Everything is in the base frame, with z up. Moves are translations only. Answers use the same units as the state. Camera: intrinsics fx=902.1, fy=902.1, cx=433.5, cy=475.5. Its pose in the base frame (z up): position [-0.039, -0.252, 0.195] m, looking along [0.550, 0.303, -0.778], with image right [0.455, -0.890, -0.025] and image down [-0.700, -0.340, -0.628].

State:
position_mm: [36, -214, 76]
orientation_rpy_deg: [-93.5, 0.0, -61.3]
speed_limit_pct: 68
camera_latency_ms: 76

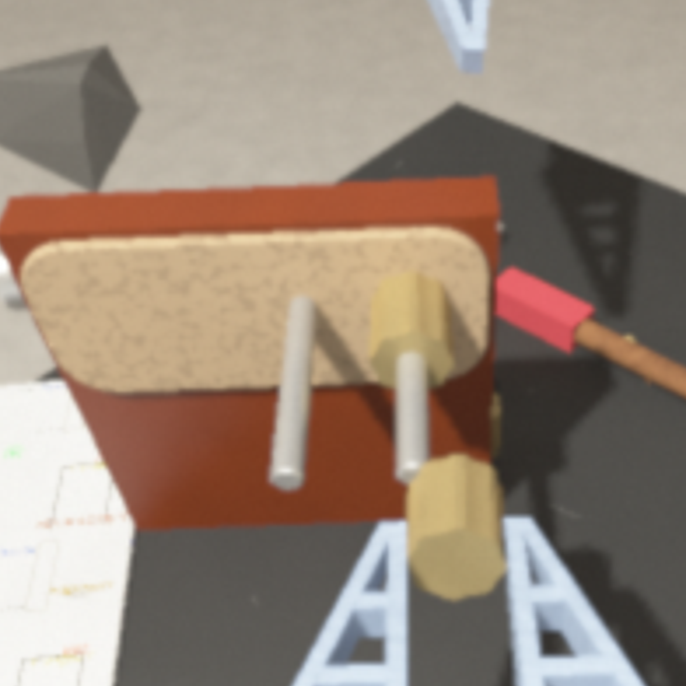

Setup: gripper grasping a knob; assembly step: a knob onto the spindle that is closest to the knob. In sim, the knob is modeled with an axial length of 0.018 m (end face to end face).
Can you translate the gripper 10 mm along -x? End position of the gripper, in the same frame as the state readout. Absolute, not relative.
[26, -214, 76]

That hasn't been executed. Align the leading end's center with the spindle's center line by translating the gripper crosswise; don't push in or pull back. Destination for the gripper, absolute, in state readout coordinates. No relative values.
[33, -208, 78]
